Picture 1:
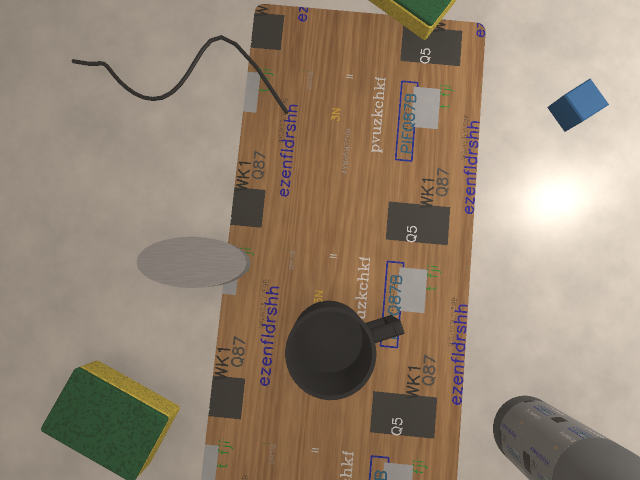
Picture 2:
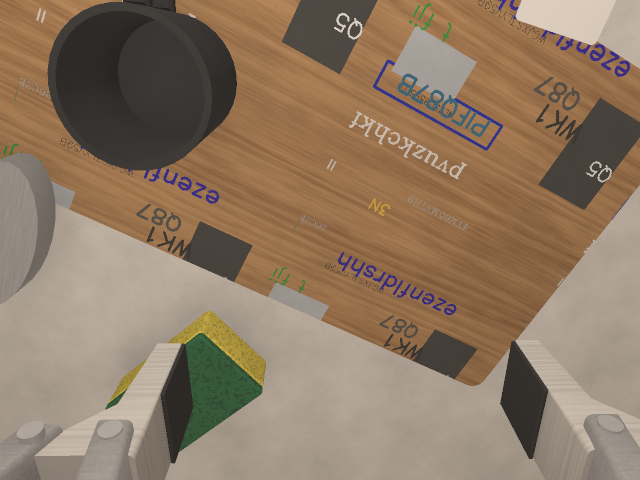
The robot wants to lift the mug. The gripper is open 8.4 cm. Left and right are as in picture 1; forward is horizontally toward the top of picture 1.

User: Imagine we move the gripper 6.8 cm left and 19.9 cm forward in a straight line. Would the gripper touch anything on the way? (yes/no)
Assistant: no
